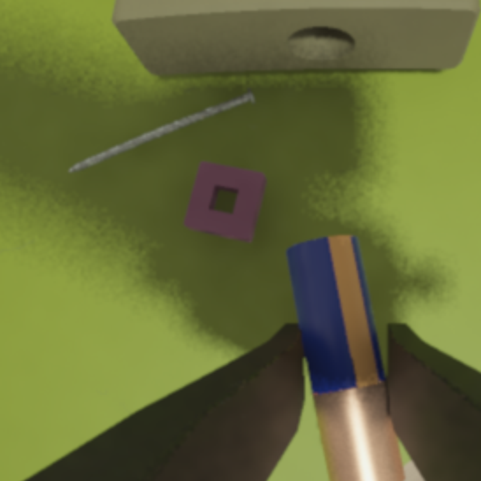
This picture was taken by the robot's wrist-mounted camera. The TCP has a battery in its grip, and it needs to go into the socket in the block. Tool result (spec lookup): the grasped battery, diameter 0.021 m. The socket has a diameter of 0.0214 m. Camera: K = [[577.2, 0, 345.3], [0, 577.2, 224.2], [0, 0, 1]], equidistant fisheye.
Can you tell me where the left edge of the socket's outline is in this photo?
[286, 43]

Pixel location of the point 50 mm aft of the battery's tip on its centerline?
[355, 418]

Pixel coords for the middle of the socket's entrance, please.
[320, 44]

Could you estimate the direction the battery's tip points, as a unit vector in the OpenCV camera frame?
[-0.19, -0.96, 0.22]

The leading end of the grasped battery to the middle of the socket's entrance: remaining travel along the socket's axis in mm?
62 mm

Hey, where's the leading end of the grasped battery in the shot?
[321, 244]

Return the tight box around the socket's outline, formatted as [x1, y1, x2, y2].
[286, 26, 355, 60]

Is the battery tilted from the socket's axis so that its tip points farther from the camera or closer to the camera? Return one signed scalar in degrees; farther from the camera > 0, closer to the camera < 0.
1

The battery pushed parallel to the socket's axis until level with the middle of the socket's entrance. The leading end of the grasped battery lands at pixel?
[323, 51]

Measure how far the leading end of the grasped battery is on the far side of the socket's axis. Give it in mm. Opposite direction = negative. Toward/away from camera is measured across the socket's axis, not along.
5

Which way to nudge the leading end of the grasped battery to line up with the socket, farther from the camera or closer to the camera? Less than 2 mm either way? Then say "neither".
closer

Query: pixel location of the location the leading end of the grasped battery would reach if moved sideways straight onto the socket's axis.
[318, 241]
